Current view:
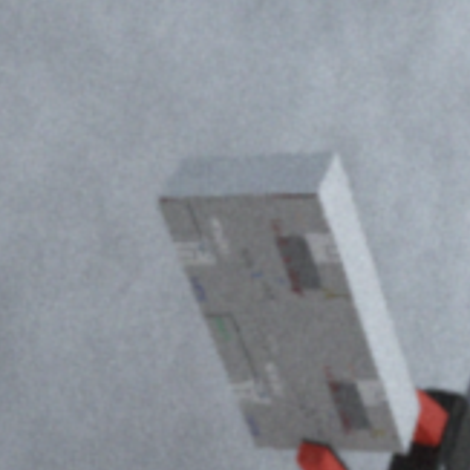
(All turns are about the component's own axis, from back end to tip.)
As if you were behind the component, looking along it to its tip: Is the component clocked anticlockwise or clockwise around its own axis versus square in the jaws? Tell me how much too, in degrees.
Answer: clockwise, 10 deg

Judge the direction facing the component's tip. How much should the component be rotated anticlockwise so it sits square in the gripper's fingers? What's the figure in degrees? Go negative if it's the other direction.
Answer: -10

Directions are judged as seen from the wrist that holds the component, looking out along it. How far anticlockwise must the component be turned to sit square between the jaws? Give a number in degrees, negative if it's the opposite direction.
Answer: 10

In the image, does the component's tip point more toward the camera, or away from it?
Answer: toward

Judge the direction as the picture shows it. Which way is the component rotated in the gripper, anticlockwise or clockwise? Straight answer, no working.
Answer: anticlockwise
